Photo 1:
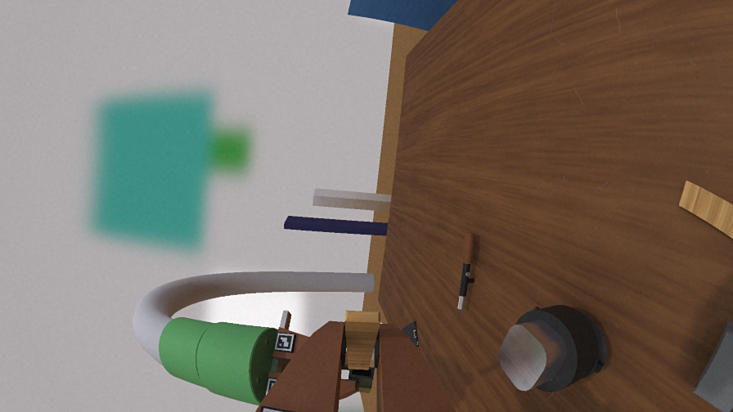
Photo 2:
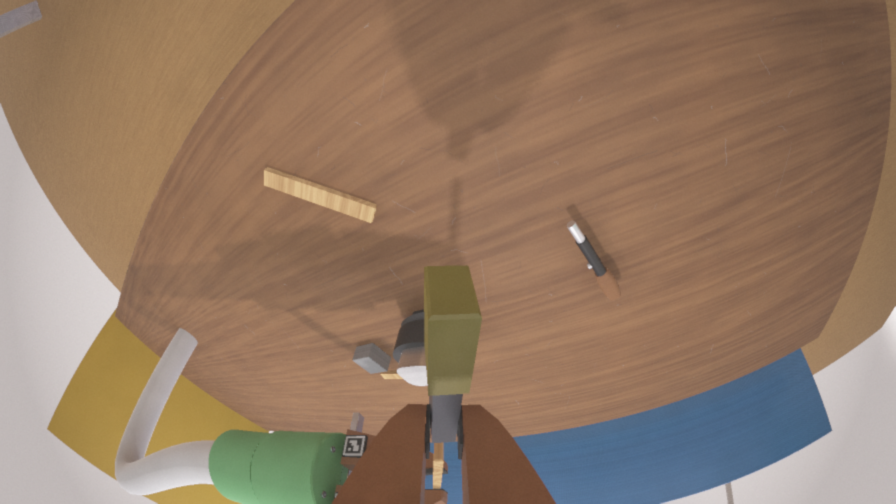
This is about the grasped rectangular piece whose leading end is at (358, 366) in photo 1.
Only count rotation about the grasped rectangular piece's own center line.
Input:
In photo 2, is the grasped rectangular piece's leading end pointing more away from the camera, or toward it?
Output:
toward
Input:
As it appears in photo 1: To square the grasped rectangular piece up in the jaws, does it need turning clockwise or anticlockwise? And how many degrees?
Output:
0 degrees
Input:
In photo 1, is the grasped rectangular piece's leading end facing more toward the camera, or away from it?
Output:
away
